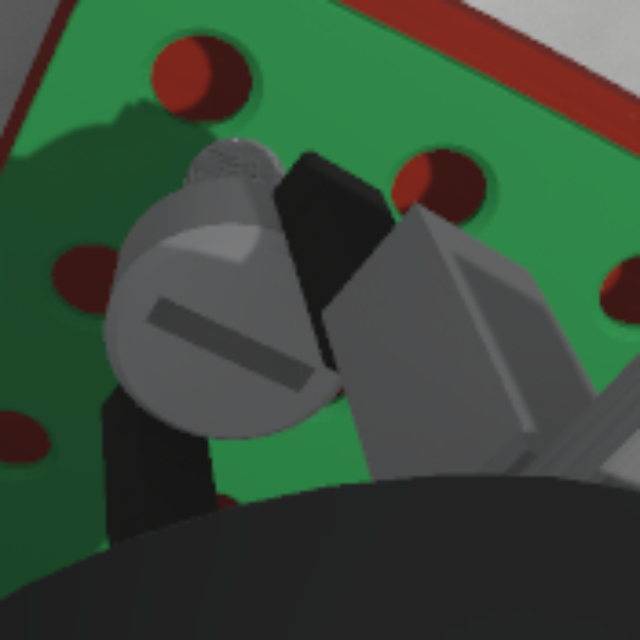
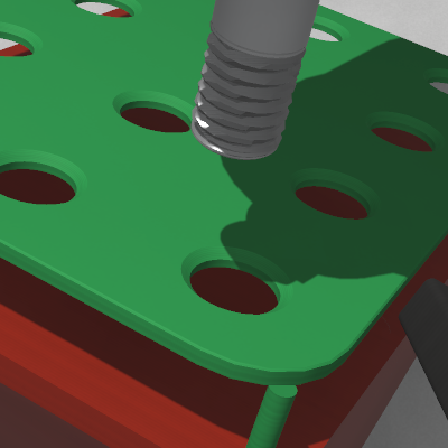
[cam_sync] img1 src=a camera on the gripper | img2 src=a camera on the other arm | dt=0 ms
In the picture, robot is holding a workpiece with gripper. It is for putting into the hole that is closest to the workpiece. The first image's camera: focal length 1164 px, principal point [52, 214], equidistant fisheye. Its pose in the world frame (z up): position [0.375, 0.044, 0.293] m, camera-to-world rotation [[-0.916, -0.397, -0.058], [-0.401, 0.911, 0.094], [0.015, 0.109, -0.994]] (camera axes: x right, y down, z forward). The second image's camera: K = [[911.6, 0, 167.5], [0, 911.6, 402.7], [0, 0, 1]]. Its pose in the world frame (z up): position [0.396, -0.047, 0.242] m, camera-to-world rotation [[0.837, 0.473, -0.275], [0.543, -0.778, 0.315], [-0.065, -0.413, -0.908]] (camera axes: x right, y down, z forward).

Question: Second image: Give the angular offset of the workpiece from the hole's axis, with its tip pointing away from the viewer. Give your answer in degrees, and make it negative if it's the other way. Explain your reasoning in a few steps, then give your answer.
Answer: If it were straight, the workpiece would be seen about 66° from end-on
It's seen about 60° from end-on
Its rear end leans 66 - 60 = 6° toward the viewer, so its tip points away from the viewer
Final answer: 6

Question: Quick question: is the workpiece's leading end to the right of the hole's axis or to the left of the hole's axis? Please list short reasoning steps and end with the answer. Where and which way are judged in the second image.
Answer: Tip at [234, 135], hole at [237, 278]
Gap along the axis ≈ 25.1 mm
Pushed straight in, it lands at [202, 257]
Its miss has a component of 39.6 px to the left
Scale that way ≈ 5.32 px/mm
Offset = 39.6 / 5.32 = 7.4 mm
Final answer: Left

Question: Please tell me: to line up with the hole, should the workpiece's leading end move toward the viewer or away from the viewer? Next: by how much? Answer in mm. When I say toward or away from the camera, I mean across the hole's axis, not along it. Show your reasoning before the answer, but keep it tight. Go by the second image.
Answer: The second image: tip at [234, 135], hole at [237, 278]
The first image: tip at [236, 183], hole at [200, 86]
Let g be the gap along the axis, d the offset away from the second image's camera, and s the offset to the right in the second image
s ≈ -7.4 mm
In the second image it looks 23.1 mm out along the axis: 0.84 g + 0.54 d + 0.01 s = 23.1
In the first image it looks 13.9 mm out along the axis: 0.43 g + 0.9 d + 0.04 s = 13.9
Solving: g = 25.2 mm, d = 3.7 mm
Final answer: Toward, 3.7 mm

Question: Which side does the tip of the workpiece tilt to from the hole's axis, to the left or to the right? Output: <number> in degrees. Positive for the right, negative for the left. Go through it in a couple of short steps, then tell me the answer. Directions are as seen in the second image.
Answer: Tip at [234, 135]
20 mm back along its center line: [261, 22]
If it were straight, that would be at [265, 18]
The difference has a component of 2.0 px to the left
At about 6.39 px/mm, that's 2.0 / 6.39 = 0.3 mm
Its rear end leans asin(0.3 / 20) = 1° that way, so its tip points to the right
Final answer: 1

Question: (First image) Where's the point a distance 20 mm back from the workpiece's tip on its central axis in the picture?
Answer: [235, 243]

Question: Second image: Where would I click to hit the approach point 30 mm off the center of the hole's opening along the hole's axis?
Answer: [282, 130]

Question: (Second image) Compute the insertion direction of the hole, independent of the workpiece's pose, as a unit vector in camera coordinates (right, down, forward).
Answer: [-0.19, 0.73, 0.66]

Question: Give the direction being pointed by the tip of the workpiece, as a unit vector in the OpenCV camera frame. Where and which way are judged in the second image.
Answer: [-0.16, 0.67, 0.73]

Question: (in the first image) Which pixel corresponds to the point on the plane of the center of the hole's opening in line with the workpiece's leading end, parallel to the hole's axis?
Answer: [241, 110]
